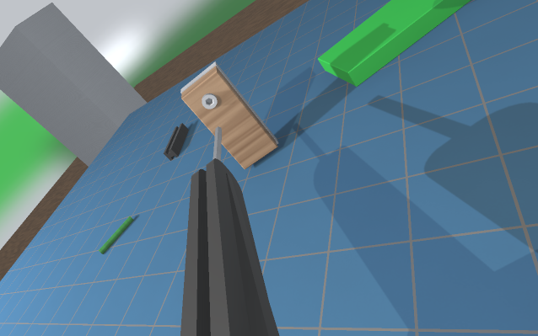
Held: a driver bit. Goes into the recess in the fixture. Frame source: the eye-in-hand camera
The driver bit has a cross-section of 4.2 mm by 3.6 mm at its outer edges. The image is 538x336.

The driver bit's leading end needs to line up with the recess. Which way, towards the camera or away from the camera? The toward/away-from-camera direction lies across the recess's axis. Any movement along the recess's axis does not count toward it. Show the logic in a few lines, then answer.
Tip at [218, 129], recess at [209, 101]
Gap along the axis ≈ 23.7 mm
Pushed straight in, it lands at [216, 114]
Its miss has a component of 13.7 px away from the camera
Scale that way ≈ 1.43 px/mm
Offset = 13.7 / 1.43 = 9.6 mm
Answer: towards
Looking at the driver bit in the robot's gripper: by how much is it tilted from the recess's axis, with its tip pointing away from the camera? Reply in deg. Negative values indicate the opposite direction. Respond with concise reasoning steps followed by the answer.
Tip at [218, 129]
30 mm back along its center line: [217, 148]
If it were straight, that would be at [221, 152]
The difference has a component of 4.8 px towards the camera
At about 1.66 px/mm, that's 4.8 / 1.66 = 2.9 mm
Its back end leans asin(2.9 / 30) = 6° that way, so its tip points away from the camera
Answer: 6
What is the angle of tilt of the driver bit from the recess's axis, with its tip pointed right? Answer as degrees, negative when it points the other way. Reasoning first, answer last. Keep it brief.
Tip at [218, 129]
30 mm back along its center line: [217, 148]
If it were straight, that would be at [221, 152]
The difference has a component of 3.8 px left
At about 1.88 px/mm, that's 3.8 / 1.88 = 2.0 mm
Its back end leans asin(2.0 / 30) = 4° that way, so its tip points right
Answer: 4
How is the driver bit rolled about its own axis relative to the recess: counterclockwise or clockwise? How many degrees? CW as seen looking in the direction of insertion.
Unclear from this view: somewhere between 14° clockwise and 25° counterclockwise. A closer look or another angle would help.
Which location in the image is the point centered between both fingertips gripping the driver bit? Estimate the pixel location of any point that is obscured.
[216, 175]
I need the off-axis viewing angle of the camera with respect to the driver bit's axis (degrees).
19
